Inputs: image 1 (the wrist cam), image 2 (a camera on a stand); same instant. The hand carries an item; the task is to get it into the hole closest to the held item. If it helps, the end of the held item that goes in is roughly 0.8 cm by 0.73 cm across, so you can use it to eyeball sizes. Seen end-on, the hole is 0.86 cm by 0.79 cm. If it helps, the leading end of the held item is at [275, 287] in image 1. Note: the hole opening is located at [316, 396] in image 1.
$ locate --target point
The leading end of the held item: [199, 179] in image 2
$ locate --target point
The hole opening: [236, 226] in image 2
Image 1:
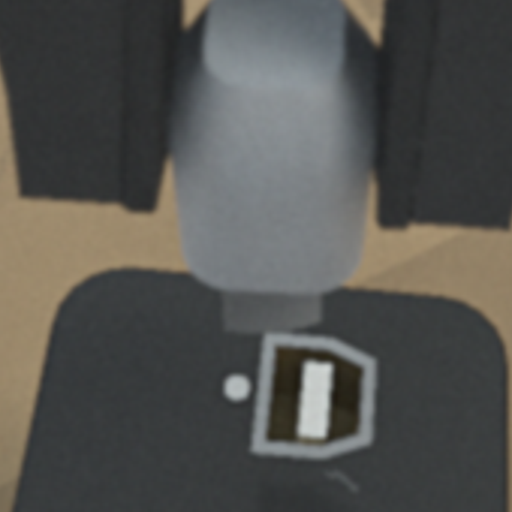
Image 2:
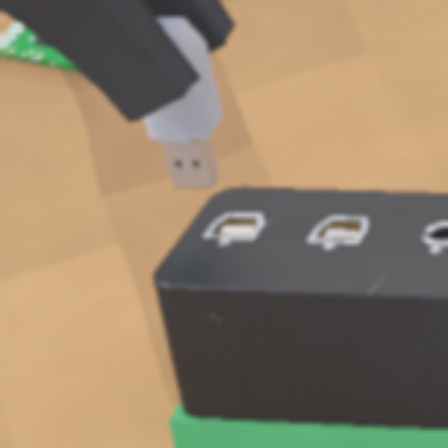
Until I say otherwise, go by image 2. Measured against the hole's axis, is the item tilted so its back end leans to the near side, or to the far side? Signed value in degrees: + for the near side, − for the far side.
1

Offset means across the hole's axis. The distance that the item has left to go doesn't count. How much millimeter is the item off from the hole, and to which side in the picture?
5.1 mm to the left
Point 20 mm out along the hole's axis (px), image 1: [331, 297]
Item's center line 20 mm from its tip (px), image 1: [275, 154]
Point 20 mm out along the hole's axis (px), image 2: [218, 138]
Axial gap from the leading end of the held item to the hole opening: 13.1 mm
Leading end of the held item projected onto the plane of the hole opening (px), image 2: [212, 236]
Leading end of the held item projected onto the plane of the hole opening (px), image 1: [270, 352]

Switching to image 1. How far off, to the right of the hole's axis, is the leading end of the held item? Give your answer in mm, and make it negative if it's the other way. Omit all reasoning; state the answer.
-4.3

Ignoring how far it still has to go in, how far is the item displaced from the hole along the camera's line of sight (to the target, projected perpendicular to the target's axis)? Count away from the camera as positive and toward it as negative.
+3.5 mm

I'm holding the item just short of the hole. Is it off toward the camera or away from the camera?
It's off away from the camera.
